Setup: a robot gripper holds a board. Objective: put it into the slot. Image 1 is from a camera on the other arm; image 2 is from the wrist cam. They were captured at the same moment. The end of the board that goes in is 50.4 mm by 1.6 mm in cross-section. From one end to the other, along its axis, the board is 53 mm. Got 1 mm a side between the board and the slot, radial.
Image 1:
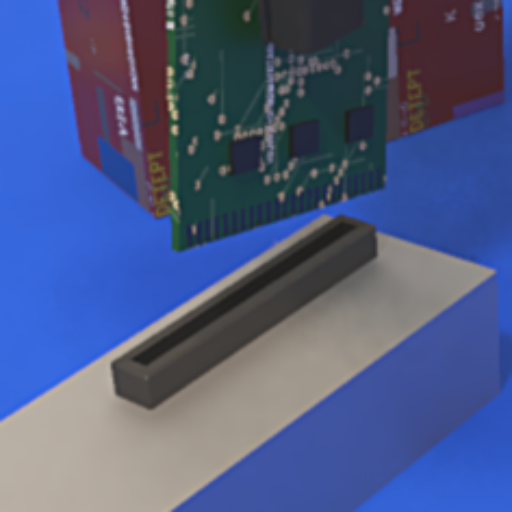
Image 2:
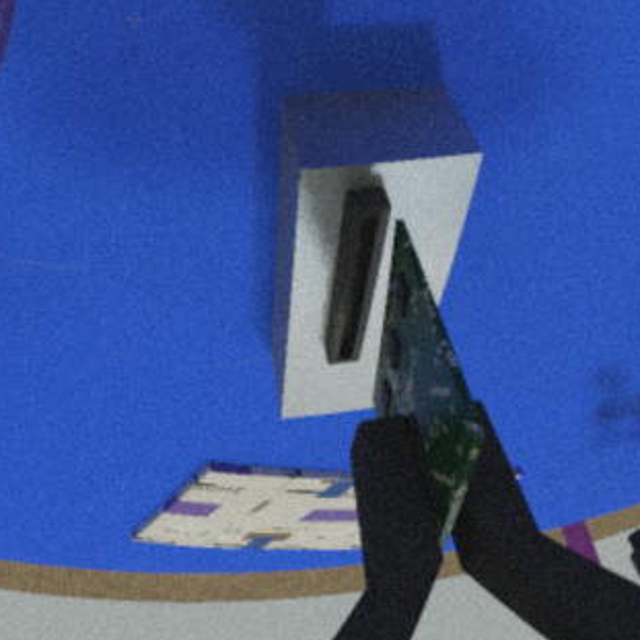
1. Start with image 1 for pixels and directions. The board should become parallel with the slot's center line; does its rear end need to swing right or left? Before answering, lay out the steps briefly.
Leading end at (284, 218)
20 mm back along its center line: (284, 94)
If it were straight, that would be at (274, 104)
The difference has a component of 12.1 px right
At about 6.43 px/mm, that's 12.1 / 6.43 = 1.9 mm
Its rear end leans asin(1.9 / 20) = 5° that way, so its leading end points left
=> Left
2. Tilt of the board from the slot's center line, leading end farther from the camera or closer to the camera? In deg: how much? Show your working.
If it were straight, the board would be seen about 62° from end-on
It's seen about 74° from end-on
Its rear end leans 74 - 62 = 12° farther from the camera, so its leading end points closer to the camera
=> 12° closer
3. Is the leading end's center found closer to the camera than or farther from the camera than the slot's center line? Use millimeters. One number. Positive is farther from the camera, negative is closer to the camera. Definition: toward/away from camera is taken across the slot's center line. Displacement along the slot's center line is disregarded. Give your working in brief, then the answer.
Image 1: leading end at (284, 218), slot at (249, 289)
Image 2: leading end at (387, 318), slot at (356, 297)
Let g be the gap along the axis, d the offset away from image 1's camera, and s the offset to the right in image 1
s ≈ 6.8 mm
In image 1 it looks 10.8 mm out along the axis: 0.86 g + 0.5 d - 0.01 s = 10.8
In image 2 it looks 6.1 mm out along the axis: 0.81 g - 0.51 d - 0.28 s = 6.1
Solving: g = 11.3 mm, d = 2.3 mm
=> +2.3
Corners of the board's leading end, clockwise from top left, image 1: (173, 250), (375, 187), (383, 189), (181, 252)
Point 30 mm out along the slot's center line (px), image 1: (231, 122)
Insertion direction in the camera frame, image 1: [0.09, 0.84, 0.54]
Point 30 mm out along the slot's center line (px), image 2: (387, 412)
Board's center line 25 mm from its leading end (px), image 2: (411, 407)
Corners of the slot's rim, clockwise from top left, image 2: (362, 217), (379, 215), (351, 358), (337, 360)
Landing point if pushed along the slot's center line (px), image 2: (374, 278)
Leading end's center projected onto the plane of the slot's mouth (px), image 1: (290, 278)
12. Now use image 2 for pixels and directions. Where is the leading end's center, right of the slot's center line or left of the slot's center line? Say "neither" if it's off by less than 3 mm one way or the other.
Right
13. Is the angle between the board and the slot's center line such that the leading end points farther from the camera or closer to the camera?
Farther
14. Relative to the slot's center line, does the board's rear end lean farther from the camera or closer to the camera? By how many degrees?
13° closer
